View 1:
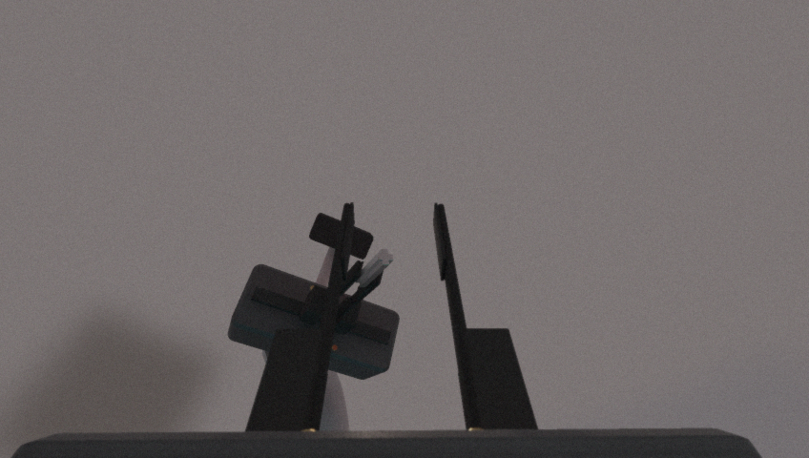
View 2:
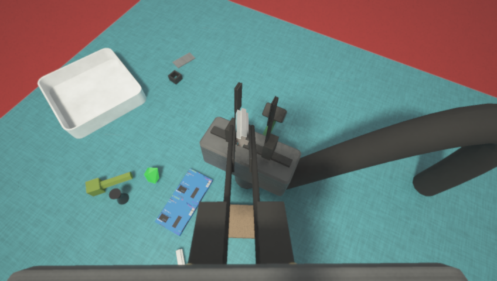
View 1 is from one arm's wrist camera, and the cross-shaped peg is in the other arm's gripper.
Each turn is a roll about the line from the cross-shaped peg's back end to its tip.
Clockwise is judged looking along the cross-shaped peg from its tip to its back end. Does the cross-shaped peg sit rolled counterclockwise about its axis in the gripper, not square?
Yes
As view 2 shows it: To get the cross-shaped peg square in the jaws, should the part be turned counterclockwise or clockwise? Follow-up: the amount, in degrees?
Counterclockwise, 19°
